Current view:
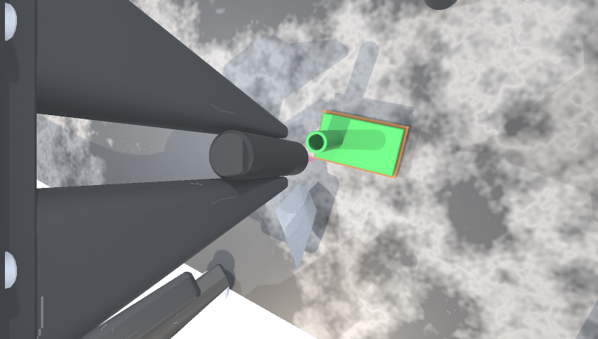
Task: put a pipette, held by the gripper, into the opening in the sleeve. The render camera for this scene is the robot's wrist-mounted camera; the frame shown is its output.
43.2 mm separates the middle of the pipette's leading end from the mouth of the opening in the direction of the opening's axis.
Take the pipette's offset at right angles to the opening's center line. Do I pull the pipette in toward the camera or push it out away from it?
Push it out away from the camera, 10 mm.

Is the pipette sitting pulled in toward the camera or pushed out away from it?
Pulled in toward the camera, 10 mm.

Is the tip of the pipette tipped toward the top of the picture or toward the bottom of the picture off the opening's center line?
Down

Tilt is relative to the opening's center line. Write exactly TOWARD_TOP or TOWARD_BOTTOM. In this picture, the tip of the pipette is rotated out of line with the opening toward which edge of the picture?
TOWARD_BOTTOM

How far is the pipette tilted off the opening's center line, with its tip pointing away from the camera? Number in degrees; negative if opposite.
2

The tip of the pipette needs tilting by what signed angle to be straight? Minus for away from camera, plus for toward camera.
+2°

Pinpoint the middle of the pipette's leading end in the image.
[313, 159]

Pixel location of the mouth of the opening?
[316, 142]

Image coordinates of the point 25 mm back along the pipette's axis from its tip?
[297, 158]

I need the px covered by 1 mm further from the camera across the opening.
1.5

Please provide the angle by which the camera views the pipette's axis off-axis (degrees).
16 deg

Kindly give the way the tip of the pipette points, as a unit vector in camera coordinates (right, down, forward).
[0.33, 0.00, 0.94]

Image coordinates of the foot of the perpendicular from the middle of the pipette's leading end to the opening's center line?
[291, 146]

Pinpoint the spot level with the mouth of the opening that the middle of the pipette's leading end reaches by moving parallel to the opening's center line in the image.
[334, 152]

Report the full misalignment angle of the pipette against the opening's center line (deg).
6 deg
